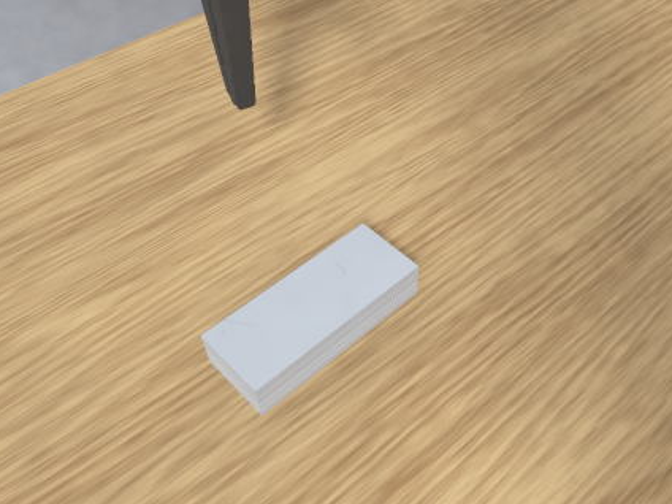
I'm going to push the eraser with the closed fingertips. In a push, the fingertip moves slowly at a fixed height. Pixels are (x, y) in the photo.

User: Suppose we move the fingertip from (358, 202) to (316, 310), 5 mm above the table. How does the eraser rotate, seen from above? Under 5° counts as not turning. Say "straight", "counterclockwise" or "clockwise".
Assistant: clockwise
